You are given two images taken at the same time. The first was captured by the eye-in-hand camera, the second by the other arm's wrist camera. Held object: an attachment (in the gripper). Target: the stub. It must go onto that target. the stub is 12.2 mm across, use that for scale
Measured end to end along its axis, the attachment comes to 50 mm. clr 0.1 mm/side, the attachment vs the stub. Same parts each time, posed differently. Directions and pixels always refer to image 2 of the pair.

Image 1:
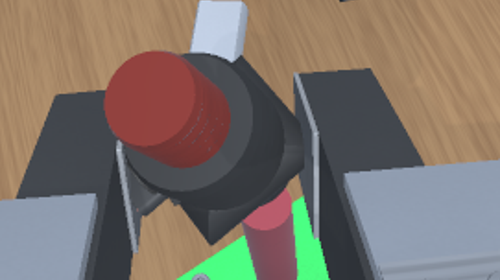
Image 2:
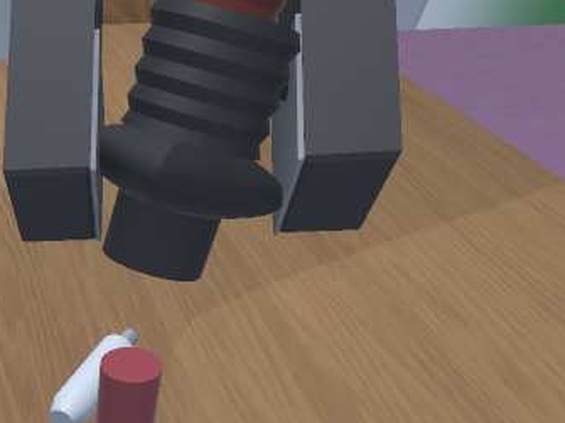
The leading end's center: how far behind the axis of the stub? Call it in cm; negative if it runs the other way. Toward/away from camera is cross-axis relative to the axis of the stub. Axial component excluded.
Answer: -0.02
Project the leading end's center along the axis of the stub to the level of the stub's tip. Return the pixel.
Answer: [138, 365]

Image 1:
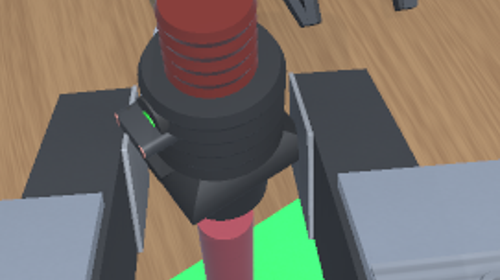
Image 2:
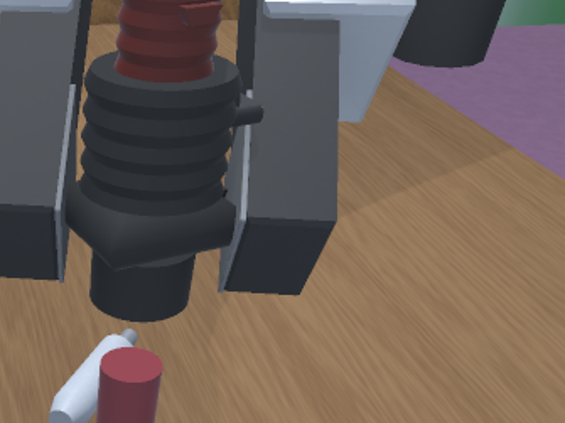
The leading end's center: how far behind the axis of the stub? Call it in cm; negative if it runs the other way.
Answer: 0.01
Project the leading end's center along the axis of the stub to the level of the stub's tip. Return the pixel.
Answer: [131, 363]

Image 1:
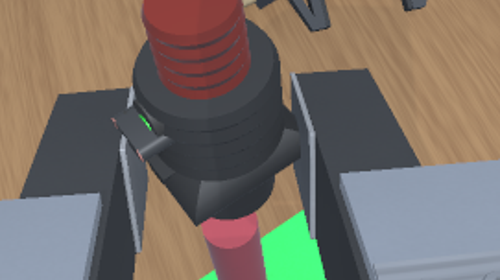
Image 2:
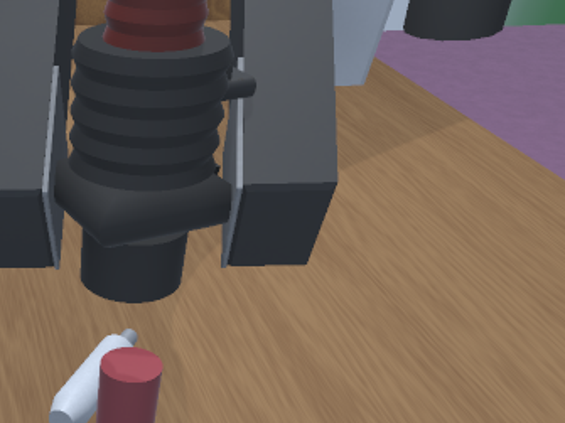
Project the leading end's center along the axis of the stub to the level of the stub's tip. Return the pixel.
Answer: [121, 364]

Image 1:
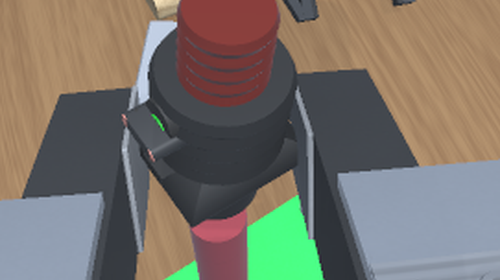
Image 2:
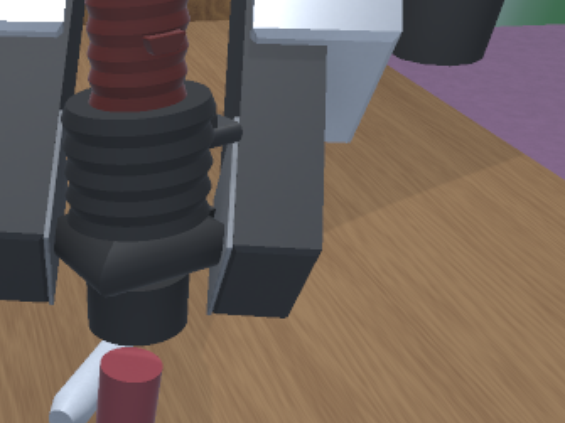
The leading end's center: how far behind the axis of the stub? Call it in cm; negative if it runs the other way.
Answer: -0.24
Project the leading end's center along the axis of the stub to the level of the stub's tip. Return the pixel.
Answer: [131, 371]

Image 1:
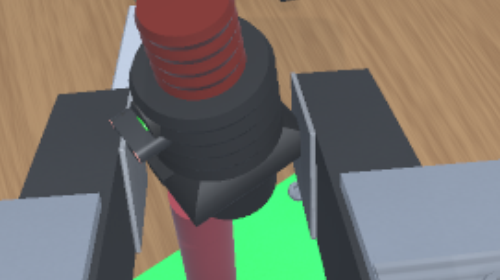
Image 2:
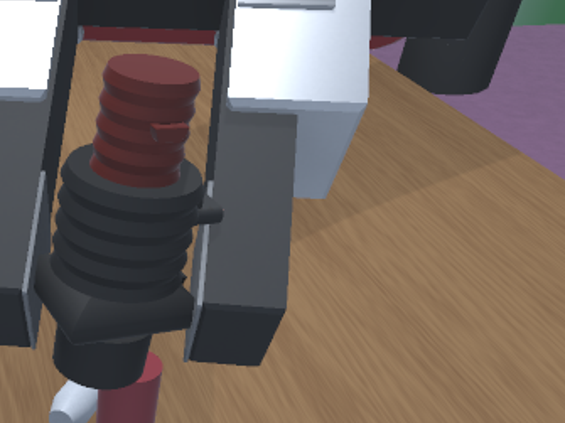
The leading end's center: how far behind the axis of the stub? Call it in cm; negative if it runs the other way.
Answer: -0.17
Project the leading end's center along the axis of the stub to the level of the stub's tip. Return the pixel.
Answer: [97, 366]
